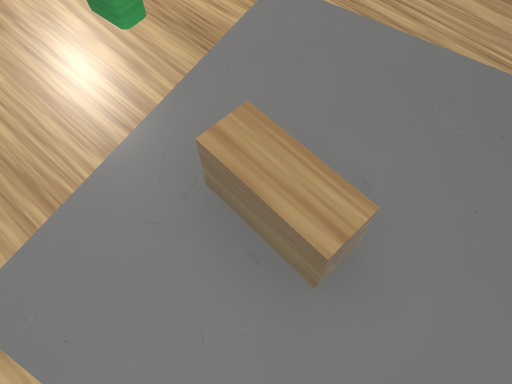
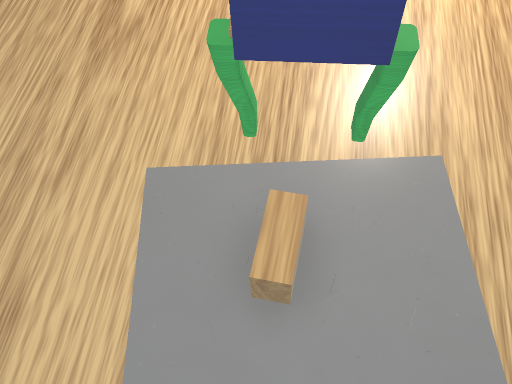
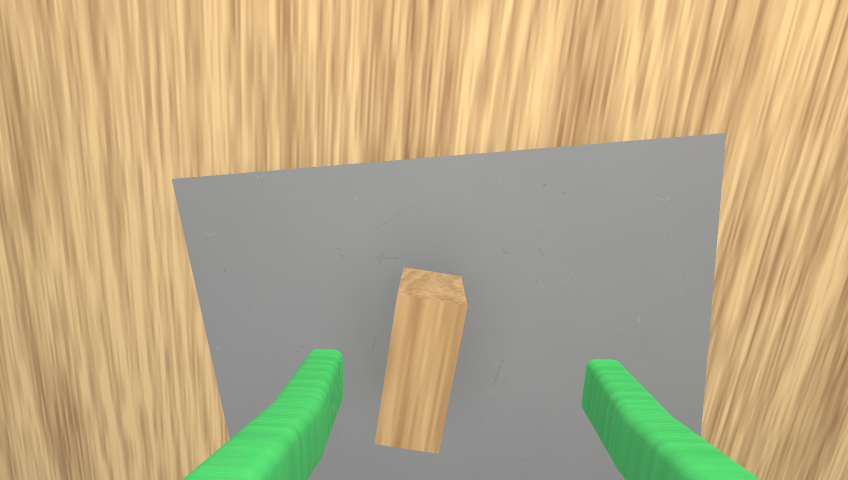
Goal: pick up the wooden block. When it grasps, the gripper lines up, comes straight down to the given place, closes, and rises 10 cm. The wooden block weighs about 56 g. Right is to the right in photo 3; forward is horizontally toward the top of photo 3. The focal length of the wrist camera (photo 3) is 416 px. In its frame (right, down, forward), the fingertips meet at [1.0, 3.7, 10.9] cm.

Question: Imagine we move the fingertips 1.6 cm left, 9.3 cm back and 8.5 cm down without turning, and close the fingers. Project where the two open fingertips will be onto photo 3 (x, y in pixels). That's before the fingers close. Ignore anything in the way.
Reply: [355, 445] and [477, 450]

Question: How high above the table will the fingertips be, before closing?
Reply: 2.4 cm

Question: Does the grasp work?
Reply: No
